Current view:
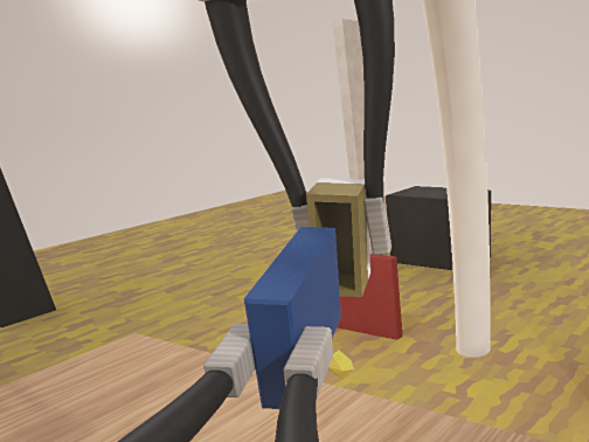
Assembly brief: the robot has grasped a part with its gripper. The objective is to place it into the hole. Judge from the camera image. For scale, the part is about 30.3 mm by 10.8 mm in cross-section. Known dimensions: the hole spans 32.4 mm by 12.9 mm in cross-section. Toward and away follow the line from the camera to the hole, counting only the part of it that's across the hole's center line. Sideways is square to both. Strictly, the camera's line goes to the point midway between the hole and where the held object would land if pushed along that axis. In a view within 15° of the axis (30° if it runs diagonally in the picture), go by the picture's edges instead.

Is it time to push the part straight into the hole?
Yes. It's lined up and straight, so push it straight in.
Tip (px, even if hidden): (322, 272)
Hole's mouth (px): (335, 248)
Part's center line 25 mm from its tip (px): (305, 303)
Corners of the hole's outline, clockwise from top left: (314, 201), (351, 203), (355, 290), (321, 289)
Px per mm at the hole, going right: 2.8
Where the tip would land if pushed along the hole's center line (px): (335, 248)
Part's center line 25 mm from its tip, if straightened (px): (305, 303)
